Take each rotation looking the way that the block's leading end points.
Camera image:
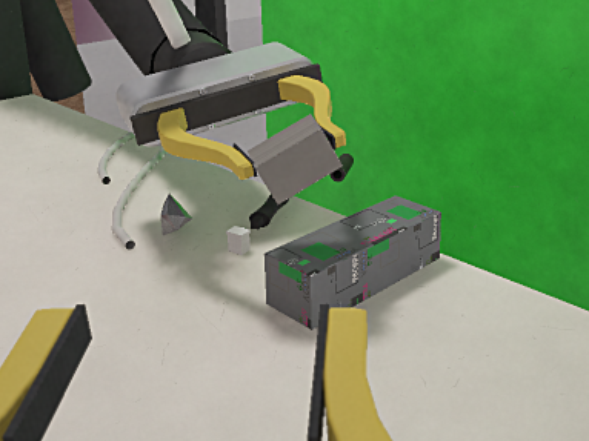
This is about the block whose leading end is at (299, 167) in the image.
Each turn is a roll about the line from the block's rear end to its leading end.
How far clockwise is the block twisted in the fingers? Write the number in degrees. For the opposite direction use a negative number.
18
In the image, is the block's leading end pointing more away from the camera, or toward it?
Toward
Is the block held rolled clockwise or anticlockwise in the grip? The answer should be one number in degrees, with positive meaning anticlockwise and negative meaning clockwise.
-18
